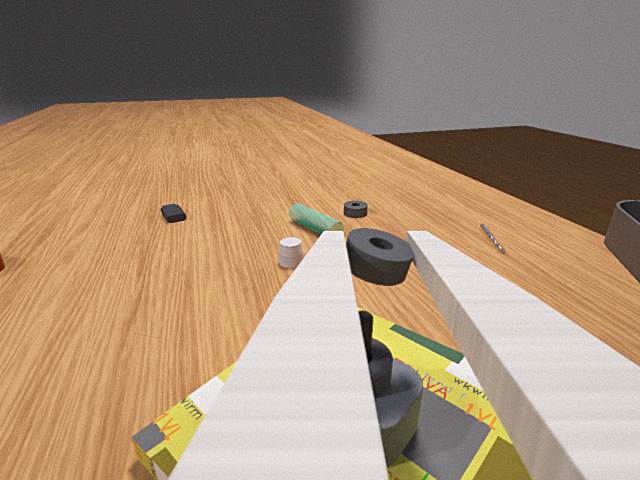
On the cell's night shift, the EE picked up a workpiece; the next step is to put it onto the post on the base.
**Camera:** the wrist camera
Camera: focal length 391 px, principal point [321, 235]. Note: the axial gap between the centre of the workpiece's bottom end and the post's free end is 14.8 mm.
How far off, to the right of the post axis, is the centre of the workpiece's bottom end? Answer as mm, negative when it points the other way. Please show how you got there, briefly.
Leading end at [373, 267], post at [363, 314]
Gap along the axis ≈ 14.8 mm
Pushed straight on, it lands at [371, 299]
Its miss has a component of 7.4 px to the right
Scale that way ≈ 2.59 px/mm
Offset = 7.4 / 2.59 = 2.9 mm
=> 2.9
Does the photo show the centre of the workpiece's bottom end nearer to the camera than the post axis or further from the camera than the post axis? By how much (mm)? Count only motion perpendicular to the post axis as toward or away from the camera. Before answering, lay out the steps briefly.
Leading end at [373, 267], post at [363, 314]
Gap along the axis ≈ 14.8 mm
Pushed straight on, it lands at [371, 299]
Its miss has a component of 15.2 px further from the camera
Scale that way ≈ 1.5 px/mm
Offset = 15.2 / 1.5 = 10.1 mm
=> Further, 10.1 mm
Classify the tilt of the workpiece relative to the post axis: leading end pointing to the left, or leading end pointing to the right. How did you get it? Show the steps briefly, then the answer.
Leading end at [373, 267]
10 mm back along its center line: [380, 244]
If it were straight, that would be at [375, 244]
The difference has a component of 5.9 px to the right
At about 2.71 px/mm, that's 5.9 / 2.71 = 2.2 mm
Its rear end leans asin(2.2 / 10) = 13° that way, so its leading end points to the left
=> Left
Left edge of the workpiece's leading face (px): [341, 259]
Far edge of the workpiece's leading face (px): [373, 253]
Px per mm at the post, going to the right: 2.7
